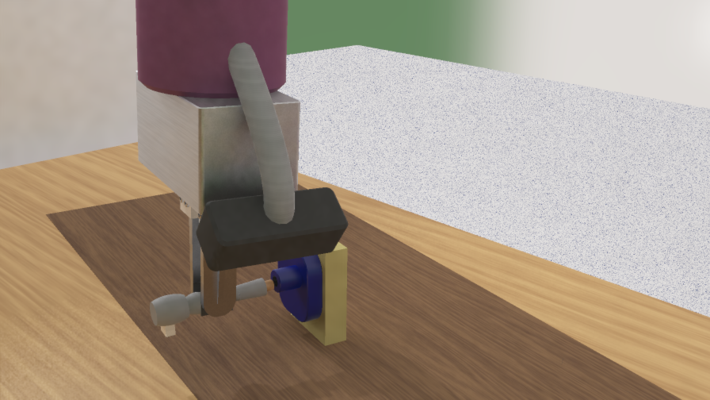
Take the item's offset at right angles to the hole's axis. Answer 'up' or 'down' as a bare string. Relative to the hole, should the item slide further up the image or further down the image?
up

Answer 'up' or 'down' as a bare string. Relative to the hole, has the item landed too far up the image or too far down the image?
down

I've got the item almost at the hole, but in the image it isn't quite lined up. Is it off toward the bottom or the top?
bottom
